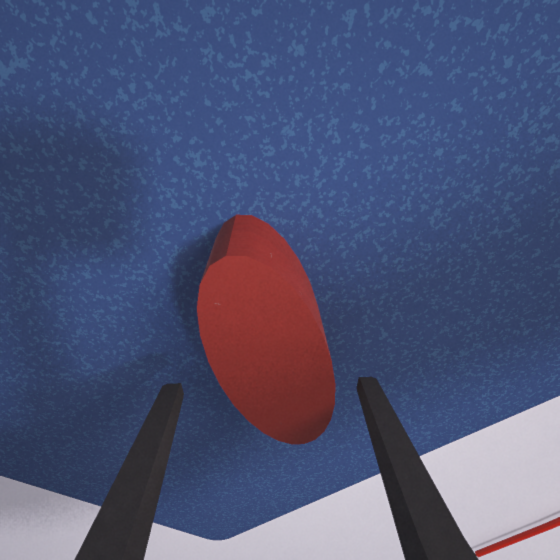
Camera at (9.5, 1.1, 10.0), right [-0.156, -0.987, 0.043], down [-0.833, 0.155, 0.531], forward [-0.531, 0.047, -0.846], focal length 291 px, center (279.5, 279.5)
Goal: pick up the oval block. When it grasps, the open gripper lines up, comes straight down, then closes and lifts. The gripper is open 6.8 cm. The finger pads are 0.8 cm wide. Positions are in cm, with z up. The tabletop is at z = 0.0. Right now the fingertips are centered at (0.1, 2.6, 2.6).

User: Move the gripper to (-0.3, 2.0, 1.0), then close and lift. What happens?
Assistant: It's held firmly, and lifts cleanly.

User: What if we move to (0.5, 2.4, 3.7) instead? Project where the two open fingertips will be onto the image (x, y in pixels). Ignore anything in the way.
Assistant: (175, 406) and (370, 399)

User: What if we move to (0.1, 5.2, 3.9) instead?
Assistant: (101, 429) and (294, 422)

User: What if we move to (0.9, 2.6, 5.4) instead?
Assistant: (150, 451) and (381, 441)

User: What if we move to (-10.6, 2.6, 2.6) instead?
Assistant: (244, 505) and (360, 499)
